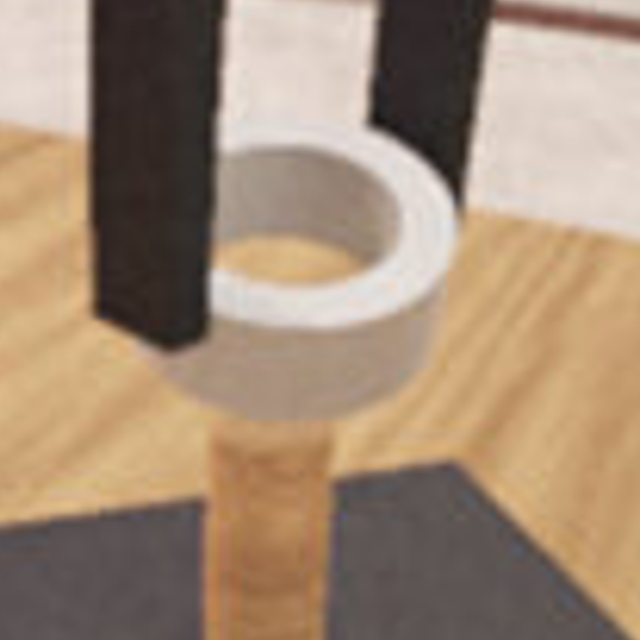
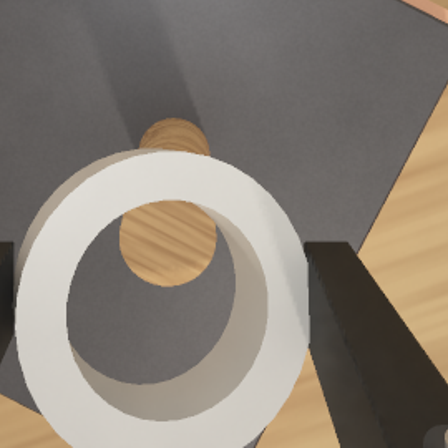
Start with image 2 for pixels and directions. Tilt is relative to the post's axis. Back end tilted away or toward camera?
toward

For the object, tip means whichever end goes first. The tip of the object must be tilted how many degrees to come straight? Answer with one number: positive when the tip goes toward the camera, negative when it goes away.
+15°

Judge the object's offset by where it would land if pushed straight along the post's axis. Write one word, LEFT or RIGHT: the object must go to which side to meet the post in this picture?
RIGHT

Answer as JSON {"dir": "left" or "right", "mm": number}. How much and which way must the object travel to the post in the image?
{"dir": "right", "mm": 2.2}

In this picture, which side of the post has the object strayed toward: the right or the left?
It has strayed toward the left.

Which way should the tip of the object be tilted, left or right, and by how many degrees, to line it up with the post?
Right, 12 degrees

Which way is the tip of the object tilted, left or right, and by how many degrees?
Left, 12 degrees

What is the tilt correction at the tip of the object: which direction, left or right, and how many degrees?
Right, 12°

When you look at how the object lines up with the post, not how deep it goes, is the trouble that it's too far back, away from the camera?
Yes

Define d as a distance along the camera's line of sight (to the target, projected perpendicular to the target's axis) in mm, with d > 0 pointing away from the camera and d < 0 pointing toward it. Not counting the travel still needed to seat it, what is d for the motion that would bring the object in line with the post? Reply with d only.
-1.6
